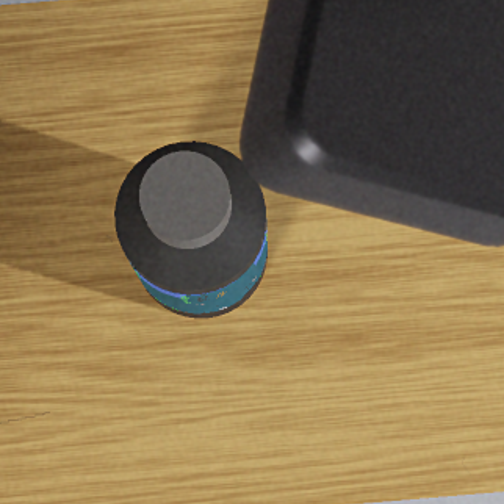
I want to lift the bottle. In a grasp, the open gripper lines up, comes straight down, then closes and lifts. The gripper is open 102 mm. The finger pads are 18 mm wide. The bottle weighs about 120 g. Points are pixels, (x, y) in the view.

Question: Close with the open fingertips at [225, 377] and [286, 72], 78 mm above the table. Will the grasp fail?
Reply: Yes.
